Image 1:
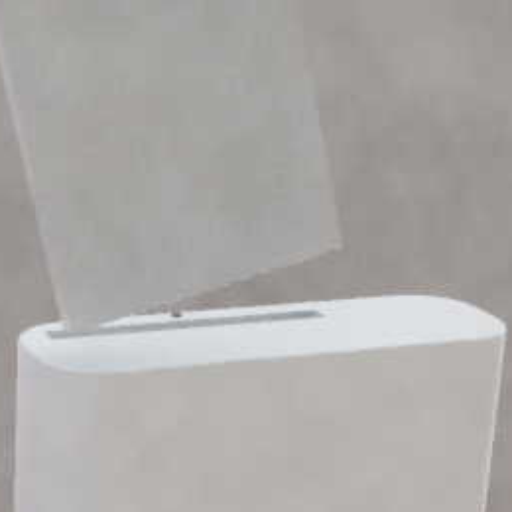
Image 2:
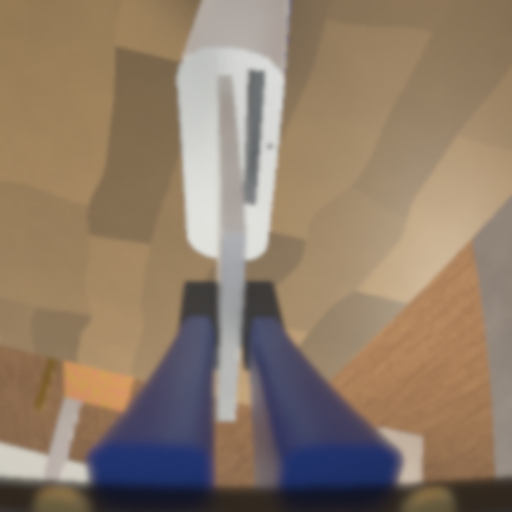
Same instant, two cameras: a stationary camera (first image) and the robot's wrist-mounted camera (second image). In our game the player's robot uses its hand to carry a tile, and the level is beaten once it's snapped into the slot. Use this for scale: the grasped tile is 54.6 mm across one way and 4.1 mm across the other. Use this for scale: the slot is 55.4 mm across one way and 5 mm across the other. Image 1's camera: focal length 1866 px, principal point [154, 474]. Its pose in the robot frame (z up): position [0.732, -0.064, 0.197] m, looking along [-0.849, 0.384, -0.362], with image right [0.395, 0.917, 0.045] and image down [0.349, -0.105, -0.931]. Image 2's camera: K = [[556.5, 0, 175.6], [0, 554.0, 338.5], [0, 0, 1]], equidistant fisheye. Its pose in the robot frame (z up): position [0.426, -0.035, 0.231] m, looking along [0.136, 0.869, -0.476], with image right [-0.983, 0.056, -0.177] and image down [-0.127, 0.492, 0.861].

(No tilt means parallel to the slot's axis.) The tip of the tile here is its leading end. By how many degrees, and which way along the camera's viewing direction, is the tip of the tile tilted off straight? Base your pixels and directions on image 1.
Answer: 2° toward the camera
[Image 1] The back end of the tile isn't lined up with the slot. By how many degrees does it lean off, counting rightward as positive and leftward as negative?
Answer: -15°
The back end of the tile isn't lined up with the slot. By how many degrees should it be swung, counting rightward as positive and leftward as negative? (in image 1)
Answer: +15°
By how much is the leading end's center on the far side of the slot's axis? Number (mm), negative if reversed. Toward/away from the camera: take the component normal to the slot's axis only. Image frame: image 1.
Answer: -7.2
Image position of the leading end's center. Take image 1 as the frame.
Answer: [206, 288]
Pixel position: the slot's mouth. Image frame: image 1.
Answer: [188, 324]
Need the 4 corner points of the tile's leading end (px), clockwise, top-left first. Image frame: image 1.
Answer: [63, 331], [332, 245], [343, 247], [72, 334]
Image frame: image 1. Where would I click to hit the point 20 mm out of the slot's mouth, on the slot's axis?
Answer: [193, 217]
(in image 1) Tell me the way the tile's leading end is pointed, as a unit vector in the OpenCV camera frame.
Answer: [0.21, 0.92, 0.32]
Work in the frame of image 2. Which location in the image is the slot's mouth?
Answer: [252, 144]
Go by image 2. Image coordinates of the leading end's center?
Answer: [224, 159]
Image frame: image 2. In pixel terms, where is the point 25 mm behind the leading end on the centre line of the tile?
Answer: [225, 205]
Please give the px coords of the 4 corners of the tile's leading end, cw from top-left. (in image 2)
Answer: [216, 74], [232, 74], [229, 232], [216, 231]
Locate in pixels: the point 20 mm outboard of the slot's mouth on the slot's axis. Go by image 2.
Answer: [246, 188]
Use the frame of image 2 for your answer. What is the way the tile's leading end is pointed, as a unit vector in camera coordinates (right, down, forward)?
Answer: [0.05, -0.74, 0.67]
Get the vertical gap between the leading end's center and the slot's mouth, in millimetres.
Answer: 8.9
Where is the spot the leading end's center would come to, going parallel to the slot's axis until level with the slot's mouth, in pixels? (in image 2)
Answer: [227, 140]
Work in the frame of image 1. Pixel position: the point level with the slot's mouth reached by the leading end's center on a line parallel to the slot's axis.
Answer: [203, 336]
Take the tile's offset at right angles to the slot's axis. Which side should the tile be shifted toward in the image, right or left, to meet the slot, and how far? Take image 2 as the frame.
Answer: Right, 7.8 mm
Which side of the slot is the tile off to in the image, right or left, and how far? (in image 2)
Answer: Left, 7.8 mm
